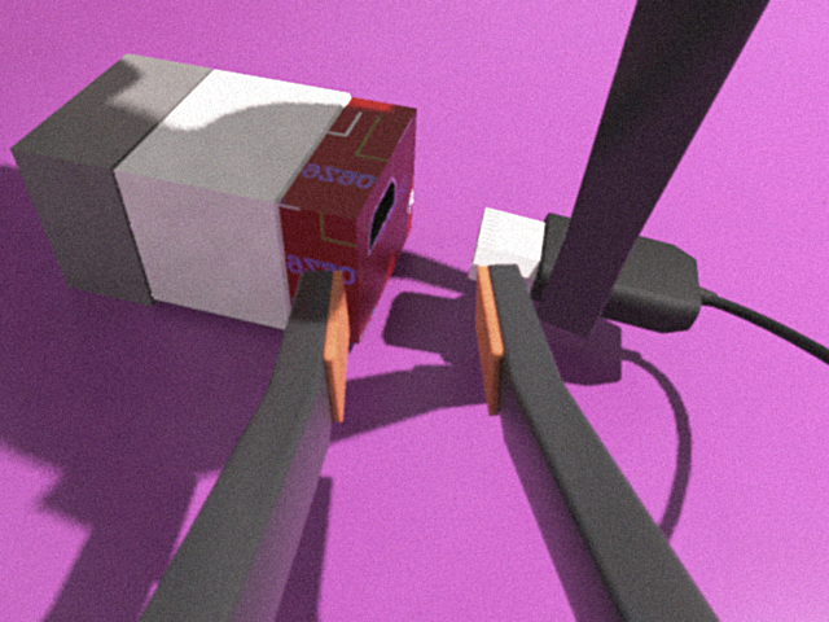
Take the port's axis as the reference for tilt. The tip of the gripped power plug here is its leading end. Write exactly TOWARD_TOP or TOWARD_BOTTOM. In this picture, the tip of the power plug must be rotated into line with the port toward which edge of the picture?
TOWARD_BOTTOM
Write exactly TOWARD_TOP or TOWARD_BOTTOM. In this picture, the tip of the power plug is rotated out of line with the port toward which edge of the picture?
TOWARD_TOP
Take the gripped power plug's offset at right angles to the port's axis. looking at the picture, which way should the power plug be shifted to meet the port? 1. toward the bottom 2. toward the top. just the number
2
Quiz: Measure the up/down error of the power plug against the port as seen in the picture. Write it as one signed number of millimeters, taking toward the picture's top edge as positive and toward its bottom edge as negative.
-2.0 mm
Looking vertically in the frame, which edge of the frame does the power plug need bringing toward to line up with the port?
The top edge
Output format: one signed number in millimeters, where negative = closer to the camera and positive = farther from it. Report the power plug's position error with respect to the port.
2.2
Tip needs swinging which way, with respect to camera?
Away from the camera.
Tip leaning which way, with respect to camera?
Toward the camera.
